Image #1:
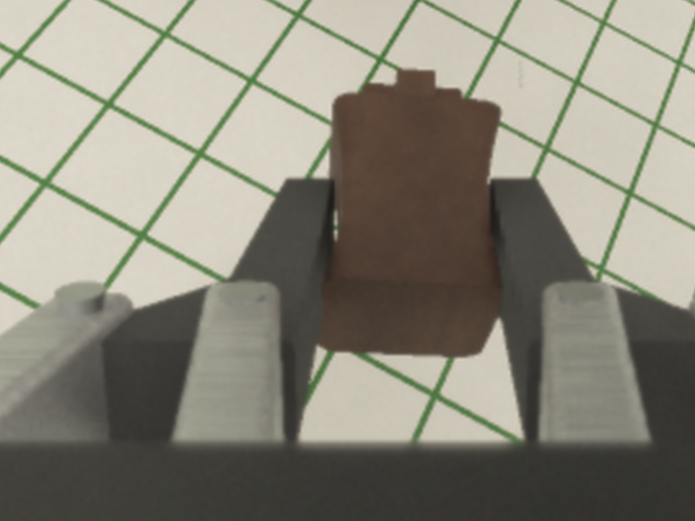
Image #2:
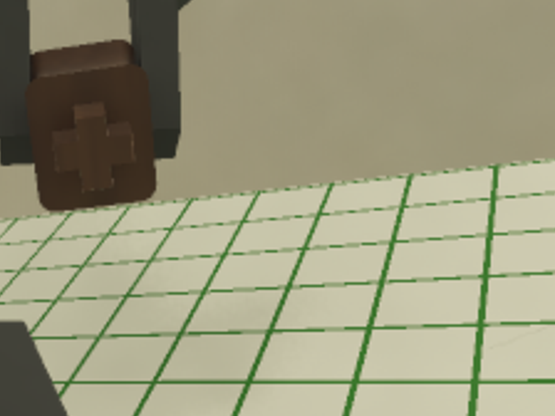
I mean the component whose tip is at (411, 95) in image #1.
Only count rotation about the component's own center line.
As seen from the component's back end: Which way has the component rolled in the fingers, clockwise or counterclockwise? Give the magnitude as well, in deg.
Clockwise, 6°

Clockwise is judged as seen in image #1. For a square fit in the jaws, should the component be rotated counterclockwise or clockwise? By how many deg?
Counterclockwise, 6°
